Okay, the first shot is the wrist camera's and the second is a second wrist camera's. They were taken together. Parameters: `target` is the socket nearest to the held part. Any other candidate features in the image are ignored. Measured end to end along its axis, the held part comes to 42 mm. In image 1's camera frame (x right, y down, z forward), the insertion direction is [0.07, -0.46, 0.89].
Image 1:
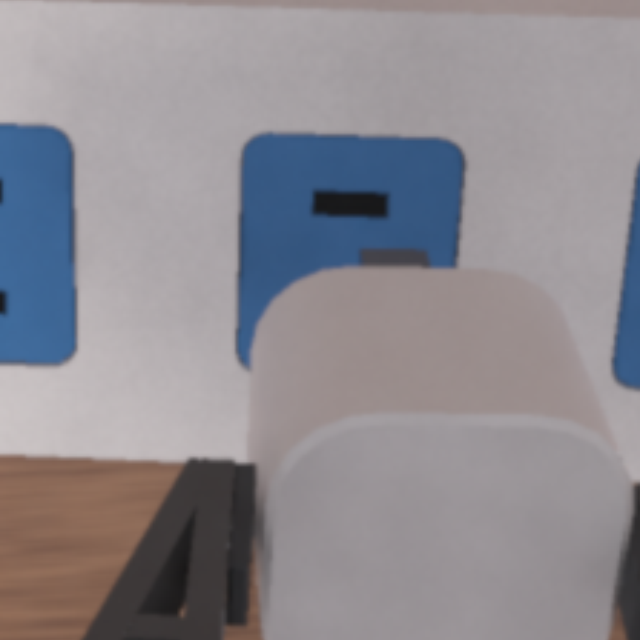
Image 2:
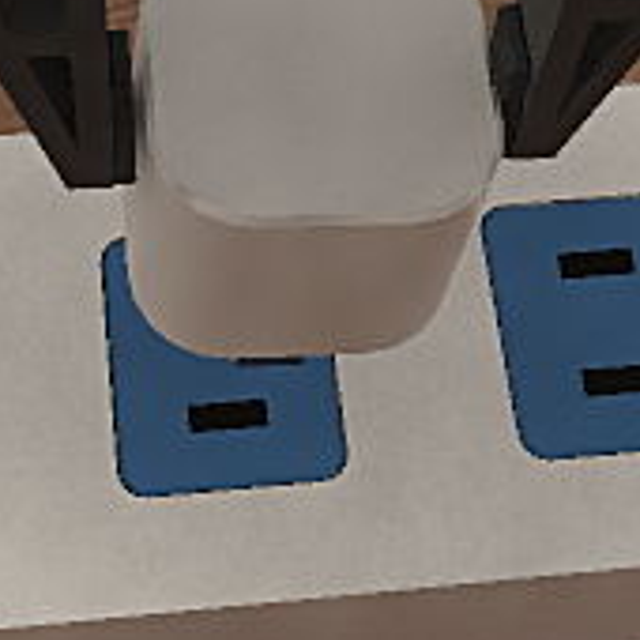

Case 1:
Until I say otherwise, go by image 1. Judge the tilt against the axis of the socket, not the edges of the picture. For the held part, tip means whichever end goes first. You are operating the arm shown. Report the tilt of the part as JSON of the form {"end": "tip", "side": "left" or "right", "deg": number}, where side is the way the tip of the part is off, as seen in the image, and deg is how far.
{"end": "tip", "side": "left", "deg": 4}
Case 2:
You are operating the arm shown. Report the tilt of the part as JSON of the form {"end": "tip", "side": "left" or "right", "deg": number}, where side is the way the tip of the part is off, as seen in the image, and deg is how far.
{"end": "tip", "side": "left", "deg": 4}
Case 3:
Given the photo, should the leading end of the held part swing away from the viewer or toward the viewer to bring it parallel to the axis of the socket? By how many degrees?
1° away
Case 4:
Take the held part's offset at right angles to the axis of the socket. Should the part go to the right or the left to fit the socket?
It should go to the left.
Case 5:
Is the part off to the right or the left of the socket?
It's off to the right.
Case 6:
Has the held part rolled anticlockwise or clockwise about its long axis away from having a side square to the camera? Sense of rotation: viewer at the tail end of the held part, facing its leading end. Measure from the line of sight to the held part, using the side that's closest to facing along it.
Clockwise
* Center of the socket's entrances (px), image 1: (347, 260)
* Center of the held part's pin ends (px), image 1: (386, 313)
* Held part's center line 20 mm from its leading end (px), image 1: (411, 420)
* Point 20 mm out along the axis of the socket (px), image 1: (349, 355)
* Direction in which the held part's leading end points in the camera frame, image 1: [-0.01, -0.46, 0.89]
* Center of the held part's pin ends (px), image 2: (261, 297)
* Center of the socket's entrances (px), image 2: (221, 355)
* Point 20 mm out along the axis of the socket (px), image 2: (225, 266)
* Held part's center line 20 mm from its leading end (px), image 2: (286, 198)
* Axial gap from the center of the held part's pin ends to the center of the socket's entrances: 12.0 mm
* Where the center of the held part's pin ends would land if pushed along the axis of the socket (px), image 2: (257, 348)
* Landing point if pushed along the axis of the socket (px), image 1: (383, 259)
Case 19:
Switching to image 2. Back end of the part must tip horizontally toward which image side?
Left
